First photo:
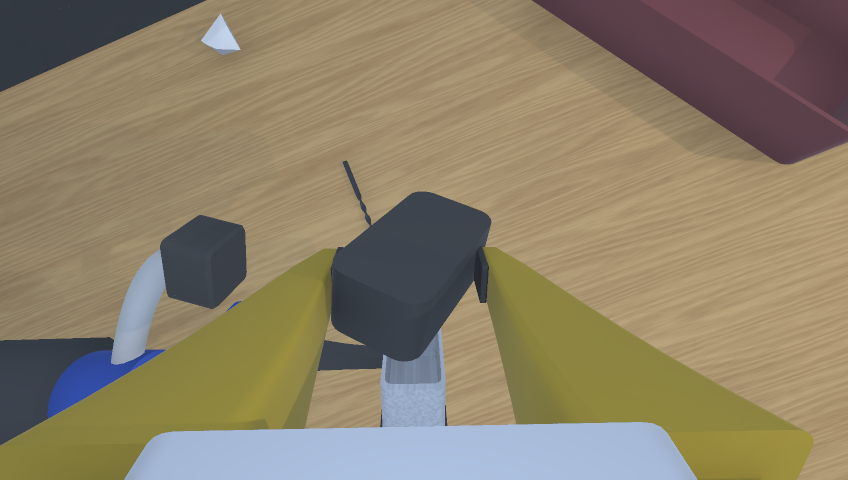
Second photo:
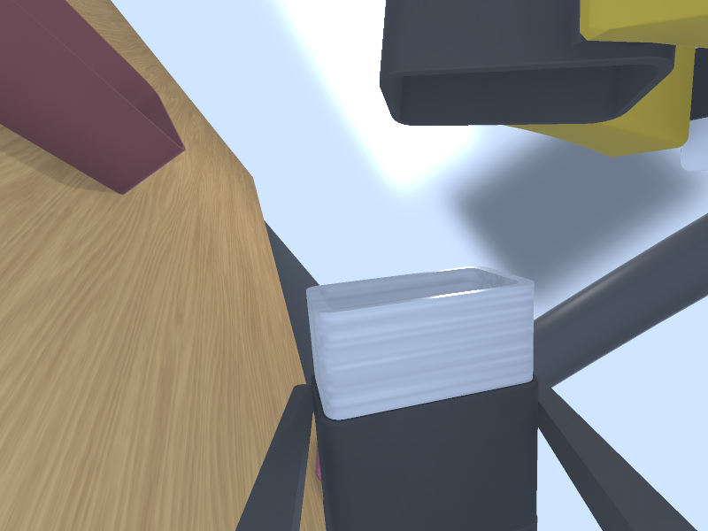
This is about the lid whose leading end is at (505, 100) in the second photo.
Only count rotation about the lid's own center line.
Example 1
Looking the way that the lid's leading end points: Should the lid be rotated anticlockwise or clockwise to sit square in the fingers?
anticlockwise

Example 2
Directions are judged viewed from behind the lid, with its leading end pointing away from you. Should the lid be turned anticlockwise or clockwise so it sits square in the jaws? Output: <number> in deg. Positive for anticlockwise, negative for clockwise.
29
